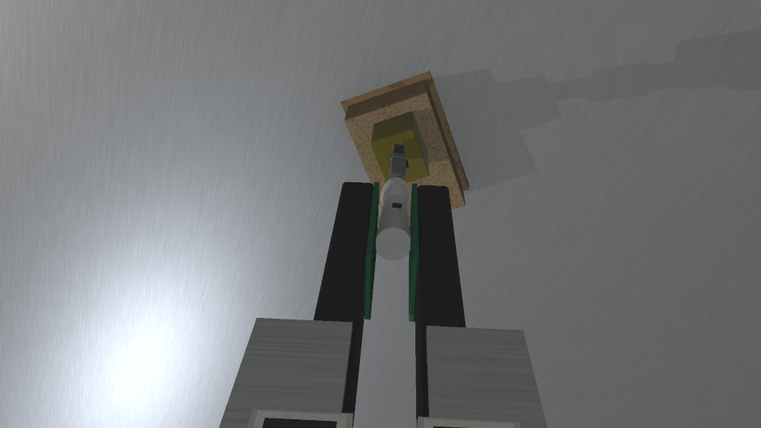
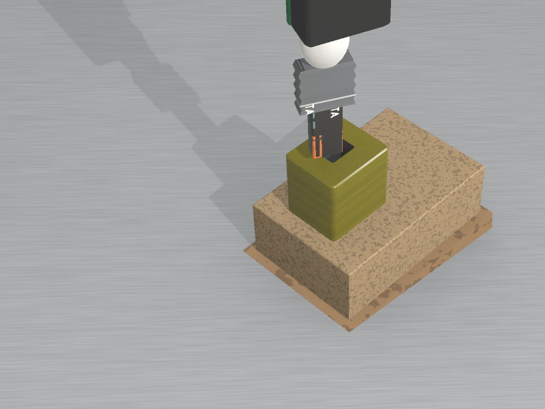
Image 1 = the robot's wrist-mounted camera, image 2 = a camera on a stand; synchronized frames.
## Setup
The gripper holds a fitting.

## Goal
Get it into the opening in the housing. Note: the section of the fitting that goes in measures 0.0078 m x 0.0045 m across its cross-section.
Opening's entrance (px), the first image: (400, 159)
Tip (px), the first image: (397, 153)
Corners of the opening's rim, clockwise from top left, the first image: (390, 152), (402, 148), (409, 166), (397, 170)
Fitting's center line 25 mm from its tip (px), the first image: (395, 183)
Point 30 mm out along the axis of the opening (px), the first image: (398, 196)
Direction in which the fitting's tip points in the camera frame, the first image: [0.04, -0.50, 0.87]
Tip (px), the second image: (325, 150)
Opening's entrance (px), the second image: (337, 150)
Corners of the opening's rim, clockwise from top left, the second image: (318, 154), (341, 137), (355, 147), (332, 163)
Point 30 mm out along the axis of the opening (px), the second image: (336, 56)
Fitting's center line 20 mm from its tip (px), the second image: (324, 88)
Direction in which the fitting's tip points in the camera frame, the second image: [0.04, 0.69, 0.72]
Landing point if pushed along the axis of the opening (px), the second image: (325, 157)
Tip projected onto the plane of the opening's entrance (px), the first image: (397, 150)
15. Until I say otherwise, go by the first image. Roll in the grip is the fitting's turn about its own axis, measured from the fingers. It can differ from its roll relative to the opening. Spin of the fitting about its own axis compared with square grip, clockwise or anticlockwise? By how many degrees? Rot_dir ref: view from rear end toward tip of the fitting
7 degrees clockwise
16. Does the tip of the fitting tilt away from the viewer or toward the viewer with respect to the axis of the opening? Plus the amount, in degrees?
0 degrees
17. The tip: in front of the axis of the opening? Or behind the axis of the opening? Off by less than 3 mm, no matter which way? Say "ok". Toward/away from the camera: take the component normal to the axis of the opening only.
In front
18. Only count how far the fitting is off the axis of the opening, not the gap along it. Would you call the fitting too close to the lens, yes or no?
Yes
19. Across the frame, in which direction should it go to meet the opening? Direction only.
right
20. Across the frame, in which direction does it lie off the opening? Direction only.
left
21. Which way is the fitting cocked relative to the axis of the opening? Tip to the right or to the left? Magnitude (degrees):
0 degrees
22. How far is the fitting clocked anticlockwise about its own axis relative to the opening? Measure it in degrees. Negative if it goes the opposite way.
-29
